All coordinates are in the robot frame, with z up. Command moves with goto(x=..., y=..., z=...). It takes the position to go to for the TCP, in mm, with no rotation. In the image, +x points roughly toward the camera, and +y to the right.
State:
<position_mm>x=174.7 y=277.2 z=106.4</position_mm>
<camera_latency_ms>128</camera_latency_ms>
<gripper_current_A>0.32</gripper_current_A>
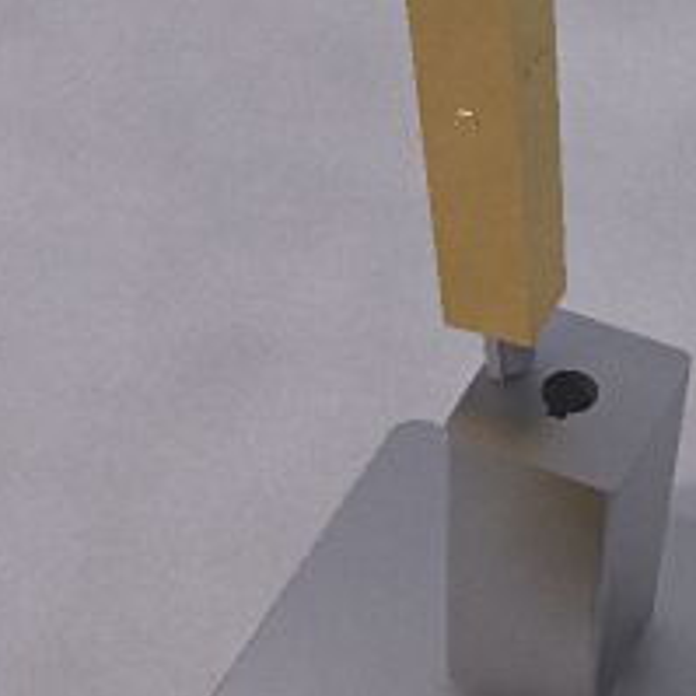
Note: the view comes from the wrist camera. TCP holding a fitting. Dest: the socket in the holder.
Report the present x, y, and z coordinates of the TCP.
x=174.7 y=277.2 z=106.4
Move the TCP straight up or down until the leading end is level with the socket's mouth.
goto(x=174.7, y=277.2, z=106.1)
